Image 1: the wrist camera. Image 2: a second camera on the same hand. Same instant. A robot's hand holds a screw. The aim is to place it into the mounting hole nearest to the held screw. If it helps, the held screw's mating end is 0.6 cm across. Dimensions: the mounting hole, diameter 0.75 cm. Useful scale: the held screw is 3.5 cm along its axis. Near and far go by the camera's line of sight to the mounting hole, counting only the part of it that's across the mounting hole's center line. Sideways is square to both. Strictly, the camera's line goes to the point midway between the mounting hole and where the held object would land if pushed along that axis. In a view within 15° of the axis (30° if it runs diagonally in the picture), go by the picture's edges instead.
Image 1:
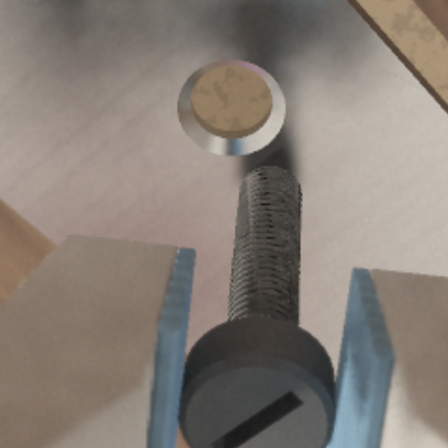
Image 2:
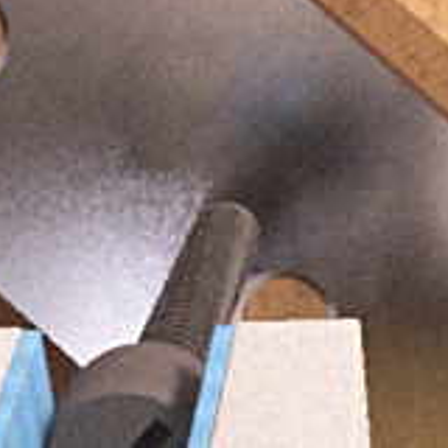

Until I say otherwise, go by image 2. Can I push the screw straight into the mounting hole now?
Not yet. Tilt the screw's rear end 4.5° to the left and 2.3° toward the viewer, pivoting on its leading end. Move the screw 8.0 mm to the right and 4.7 mm away from the viewer. Then guide it straight in.
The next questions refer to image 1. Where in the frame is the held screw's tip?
(270, 192)
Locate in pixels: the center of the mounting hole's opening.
(231, 109)
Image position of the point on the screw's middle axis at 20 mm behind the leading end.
(263, 310)
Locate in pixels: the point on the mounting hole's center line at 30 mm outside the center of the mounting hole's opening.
(224, 317)
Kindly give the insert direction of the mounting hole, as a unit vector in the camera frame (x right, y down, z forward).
[0.00, -0.65, 0.76]
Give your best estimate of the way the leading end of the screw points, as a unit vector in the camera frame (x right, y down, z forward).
[0.04, -0.58, 0.81]
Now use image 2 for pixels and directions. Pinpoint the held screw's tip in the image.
(226, 234)
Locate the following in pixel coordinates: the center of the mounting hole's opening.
(282, 326)
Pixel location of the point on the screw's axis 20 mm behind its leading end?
(175, 352)
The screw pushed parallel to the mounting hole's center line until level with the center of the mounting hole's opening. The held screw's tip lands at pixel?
(227, 232)
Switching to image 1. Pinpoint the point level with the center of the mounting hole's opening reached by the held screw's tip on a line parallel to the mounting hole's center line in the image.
(270, 190)
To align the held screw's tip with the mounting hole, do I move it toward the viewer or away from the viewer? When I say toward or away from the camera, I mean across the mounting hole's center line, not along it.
Toward
